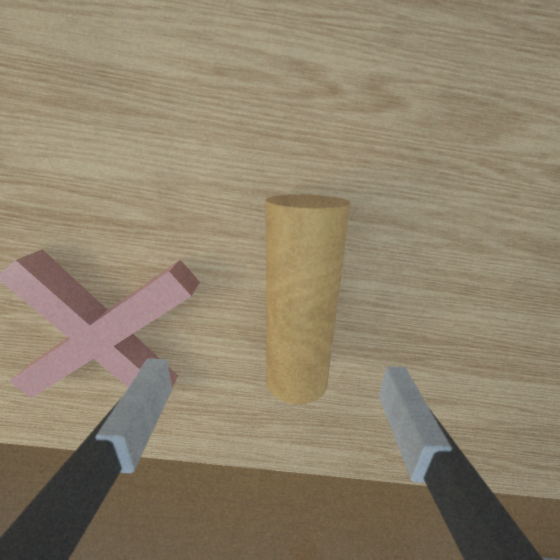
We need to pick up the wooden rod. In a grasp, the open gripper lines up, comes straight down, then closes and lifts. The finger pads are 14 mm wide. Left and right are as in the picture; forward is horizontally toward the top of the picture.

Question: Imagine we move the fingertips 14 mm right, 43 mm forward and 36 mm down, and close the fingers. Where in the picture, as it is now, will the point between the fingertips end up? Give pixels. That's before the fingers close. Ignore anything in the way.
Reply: (308, 246)

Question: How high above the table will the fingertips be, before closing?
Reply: 37 mm

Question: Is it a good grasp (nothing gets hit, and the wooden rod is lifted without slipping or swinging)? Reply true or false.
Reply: false

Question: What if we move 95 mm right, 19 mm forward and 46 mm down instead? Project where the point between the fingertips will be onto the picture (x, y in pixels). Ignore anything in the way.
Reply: (463, 285)

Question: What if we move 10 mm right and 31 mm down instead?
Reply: (298, 331)

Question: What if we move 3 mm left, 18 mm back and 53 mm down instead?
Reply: (273, 334)

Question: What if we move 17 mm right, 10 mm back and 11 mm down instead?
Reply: (315, 377)

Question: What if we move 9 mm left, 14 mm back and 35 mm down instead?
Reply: (260, 347)

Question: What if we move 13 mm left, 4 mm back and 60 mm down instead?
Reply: (257, 308)

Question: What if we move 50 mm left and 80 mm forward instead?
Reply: (87, 153)
